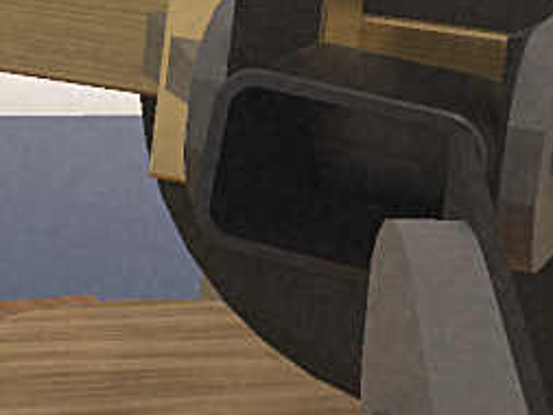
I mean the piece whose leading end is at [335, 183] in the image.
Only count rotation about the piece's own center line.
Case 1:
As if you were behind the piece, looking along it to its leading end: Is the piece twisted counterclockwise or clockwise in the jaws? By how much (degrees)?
counterclockwise, 5°

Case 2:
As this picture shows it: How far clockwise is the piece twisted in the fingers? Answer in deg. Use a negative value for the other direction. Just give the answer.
5

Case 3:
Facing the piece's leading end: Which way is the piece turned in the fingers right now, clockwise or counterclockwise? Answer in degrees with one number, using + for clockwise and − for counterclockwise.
5

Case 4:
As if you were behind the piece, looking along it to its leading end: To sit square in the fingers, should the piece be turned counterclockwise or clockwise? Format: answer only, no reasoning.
clockwise
